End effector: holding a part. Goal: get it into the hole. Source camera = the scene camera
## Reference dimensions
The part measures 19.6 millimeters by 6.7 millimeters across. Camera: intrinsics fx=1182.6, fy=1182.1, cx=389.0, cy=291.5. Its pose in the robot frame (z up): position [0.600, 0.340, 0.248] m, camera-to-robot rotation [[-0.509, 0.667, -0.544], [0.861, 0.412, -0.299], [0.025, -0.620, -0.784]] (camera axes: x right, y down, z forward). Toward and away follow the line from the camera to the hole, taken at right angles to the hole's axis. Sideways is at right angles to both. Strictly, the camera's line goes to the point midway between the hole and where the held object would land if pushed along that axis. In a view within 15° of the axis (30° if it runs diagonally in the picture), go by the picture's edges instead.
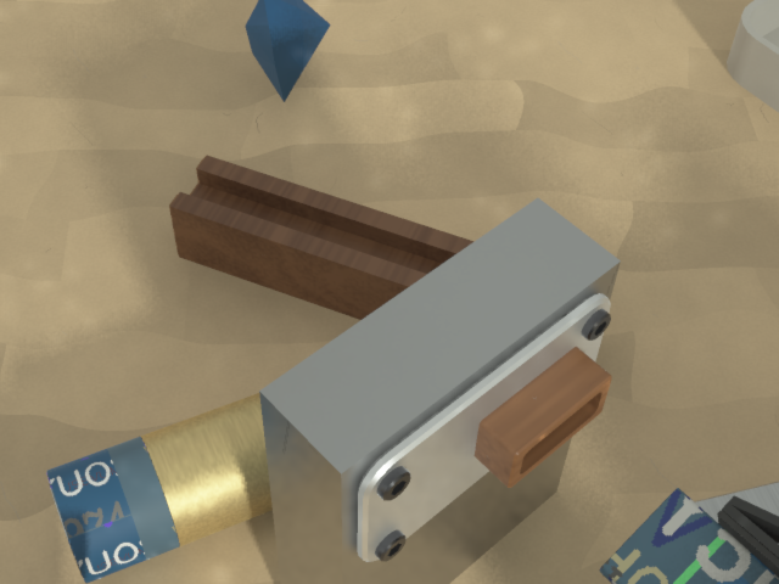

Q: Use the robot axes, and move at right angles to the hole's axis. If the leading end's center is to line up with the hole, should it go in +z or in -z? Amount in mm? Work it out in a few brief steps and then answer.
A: Move down in the image ≈ -3.8 mm, along [0.84, -0.26, -0.48]
Move away from the camera ≈ -1.2 mm, along [-0.46, 0.14, -0.88]
z: -3.8 × -0.48 + -1.2 × -0.88 = 2.9 mm
Final answer: 2.9 mm +z
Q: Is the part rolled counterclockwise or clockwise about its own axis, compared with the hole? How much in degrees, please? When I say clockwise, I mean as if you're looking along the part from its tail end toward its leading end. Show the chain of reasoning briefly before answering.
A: Across its leading end, its midline runs from (600, 572) to (678, 490)
Matched to the hole, that would run from (601, 565) to (676, 498)
So it's rolled about 24° counterclockwise
Final answer: 24° counterclockwise
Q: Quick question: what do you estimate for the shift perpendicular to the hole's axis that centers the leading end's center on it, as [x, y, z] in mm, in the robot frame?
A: [-2.6, 0.8, 2.9]
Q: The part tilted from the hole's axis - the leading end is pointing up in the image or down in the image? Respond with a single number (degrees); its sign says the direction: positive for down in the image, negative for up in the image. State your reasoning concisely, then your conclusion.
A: Leading end at (639, 531)
10 mm back along its center line: (684, 572)
If it were straight, that would be at (685, 571)
The difference has a component of 1.3 px down in the image
At about 5.94 px/mm, that's 1.3 / 5.94 = 0.2 mm
Its tail end leans asin(0.2 / 10) = 1° that way, so its leading end points up in the image
Final answer: -1
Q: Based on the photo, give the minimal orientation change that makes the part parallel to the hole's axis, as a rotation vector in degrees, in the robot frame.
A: [1, 0, 1]
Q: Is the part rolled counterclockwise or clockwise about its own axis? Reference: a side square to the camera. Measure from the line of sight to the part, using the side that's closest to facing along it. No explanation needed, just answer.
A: Clockwise
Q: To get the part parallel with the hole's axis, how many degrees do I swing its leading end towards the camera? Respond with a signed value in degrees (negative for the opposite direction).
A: -1
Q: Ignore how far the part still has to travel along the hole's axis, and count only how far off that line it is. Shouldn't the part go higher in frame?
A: Yes
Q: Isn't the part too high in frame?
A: No
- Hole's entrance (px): (561, 432)
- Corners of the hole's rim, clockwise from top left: (524, 454), (603, 389), (596, 412), (519, 476)
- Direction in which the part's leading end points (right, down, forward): [-0.66, -0.61, 0.44]
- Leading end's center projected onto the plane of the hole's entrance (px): (548, 449)
